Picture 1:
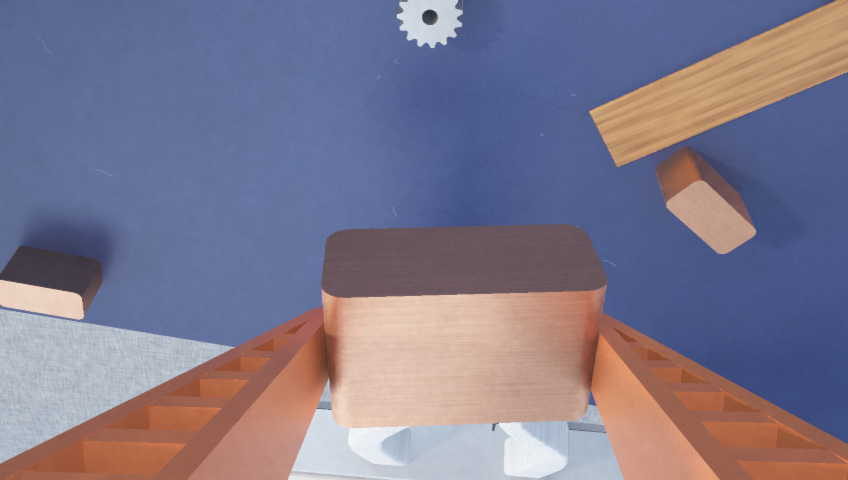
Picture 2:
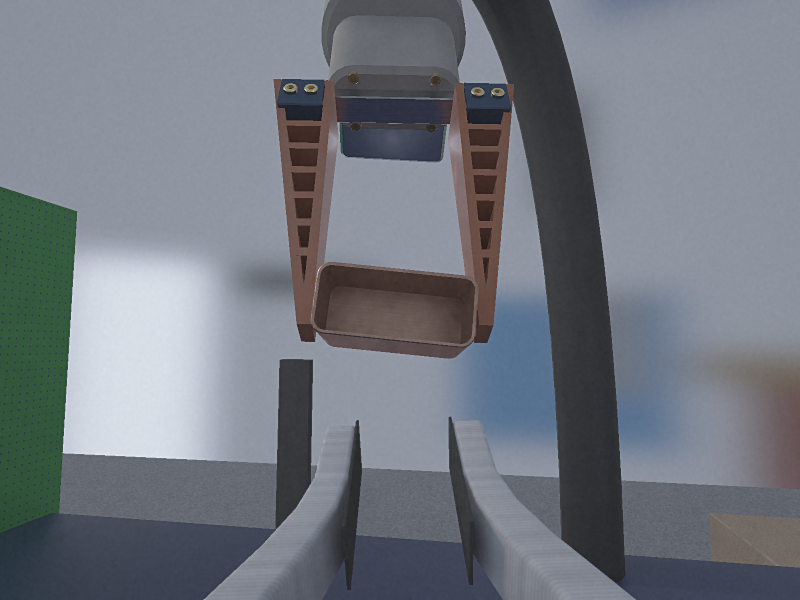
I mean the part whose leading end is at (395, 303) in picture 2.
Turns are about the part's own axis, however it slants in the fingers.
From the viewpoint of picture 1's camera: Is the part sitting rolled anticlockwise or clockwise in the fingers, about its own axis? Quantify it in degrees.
Anticlockwise, 6 degrees
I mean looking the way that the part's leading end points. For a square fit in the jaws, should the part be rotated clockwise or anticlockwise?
Clockwise
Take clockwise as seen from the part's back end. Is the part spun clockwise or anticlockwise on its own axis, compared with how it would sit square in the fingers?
Anticlockwise
